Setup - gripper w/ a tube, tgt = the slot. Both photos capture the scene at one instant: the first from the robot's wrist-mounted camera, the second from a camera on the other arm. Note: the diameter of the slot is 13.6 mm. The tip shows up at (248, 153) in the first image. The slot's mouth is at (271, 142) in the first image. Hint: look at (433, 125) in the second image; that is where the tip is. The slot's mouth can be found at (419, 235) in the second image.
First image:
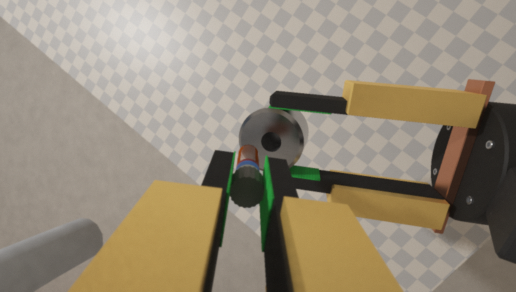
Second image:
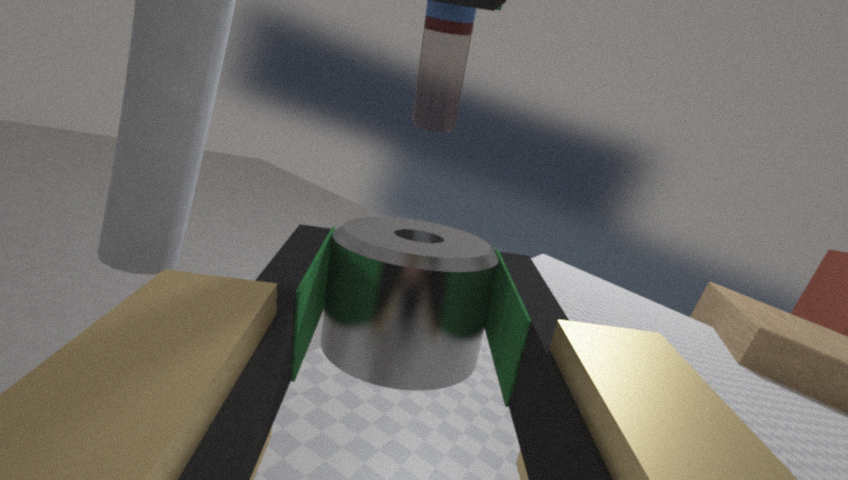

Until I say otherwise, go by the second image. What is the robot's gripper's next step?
Swing the tube's tail end 17° to the far side, pivoting on its tip. Move the tube 1 mm right and 7 mm to the near side. Then push it straight in.
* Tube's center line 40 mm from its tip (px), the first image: (247, 185)
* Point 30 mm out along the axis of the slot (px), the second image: (437, 120)
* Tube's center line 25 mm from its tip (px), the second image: (449, 21)
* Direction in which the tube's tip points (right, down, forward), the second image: [-0.14, 0.84, 0.52]
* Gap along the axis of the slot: 29 mm
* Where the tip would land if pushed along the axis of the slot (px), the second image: (416, 230)
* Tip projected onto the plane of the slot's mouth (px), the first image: (261, 141)
